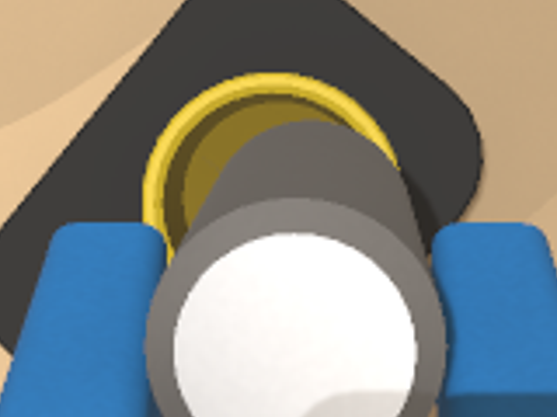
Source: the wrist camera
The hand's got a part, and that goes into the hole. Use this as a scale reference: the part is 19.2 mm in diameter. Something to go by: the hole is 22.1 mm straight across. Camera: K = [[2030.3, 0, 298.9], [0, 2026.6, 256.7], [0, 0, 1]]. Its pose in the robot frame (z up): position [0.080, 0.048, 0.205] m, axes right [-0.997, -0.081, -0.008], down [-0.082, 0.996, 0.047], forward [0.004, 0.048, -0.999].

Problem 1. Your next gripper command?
Swing the part's rear end 5.6° up in the image, pivoting on its tip. Move the part 3.8 mm left and 1.3 mm up in the image. Then push it straight in.
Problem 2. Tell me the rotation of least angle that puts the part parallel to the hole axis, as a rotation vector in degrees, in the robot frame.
[6, 0, 0]
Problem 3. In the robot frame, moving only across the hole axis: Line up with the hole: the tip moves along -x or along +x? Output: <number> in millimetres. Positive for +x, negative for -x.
+3.9
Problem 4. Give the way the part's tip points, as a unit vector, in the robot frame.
[0.00, -0.10, -1.00]
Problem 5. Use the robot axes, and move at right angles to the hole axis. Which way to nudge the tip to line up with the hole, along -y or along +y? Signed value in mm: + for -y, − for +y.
+0.9
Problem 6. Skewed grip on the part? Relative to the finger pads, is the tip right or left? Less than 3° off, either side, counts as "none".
none
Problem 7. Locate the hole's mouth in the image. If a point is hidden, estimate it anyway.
[272, 203]
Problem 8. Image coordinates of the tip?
[310, 218]
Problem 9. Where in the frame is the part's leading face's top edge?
[310, 139]
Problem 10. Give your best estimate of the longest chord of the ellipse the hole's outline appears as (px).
221
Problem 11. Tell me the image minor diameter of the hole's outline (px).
219
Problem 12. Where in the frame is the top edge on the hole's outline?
[272, 92]
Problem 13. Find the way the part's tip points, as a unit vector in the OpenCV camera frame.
[0.02, -0.14, 0.99]
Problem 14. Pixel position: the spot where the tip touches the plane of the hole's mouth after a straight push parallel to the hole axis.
[310, 216]
